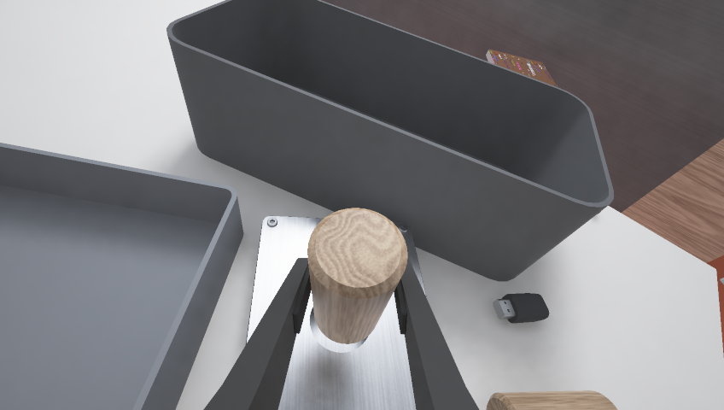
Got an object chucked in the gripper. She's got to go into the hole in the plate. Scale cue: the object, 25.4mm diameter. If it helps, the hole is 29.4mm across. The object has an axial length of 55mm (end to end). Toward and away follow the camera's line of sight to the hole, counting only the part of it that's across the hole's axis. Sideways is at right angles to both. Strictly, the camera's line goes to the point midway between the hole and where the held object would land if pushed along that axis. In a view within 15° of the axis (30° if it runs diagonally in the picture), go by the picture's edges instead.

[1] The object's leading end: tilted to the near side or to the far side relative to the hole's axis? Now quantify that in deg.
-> Far side, 6 degrees
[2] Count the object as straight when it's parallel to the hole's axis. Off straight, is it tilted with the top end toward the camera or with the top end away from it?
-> Top toward
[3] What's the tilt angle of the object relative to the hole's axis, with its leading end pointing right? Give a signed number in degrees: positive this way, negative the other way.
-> 4
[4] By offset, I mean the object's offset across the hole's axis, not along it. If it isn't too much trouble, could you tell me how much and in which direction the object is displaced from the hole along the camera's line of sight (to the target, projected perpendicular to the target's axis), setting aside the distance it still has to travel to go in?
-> 5.6 mm toward the camera
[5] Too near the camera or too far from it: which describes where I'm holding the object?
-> Too near the camera.
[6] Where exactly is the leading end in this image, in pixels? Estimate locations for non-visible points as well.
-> (346, 310)
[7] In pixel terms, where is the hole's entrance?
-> (341, 319)
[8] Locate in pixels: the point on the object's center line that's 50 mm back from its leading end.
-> (357, 254)
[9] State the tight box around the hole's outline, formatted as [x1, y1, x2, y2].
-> [309, 289, 371, 352]
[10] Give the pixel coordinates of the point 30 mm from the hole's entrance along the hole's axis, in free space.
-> (352, 292)
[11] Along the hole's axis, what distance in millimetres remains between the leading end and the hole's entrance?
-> 25.5 mm
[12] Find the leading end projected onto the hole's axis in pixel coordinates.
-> (350, 297)
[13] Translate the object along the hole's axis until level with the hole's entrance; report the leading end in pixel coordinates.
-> (337, 330)
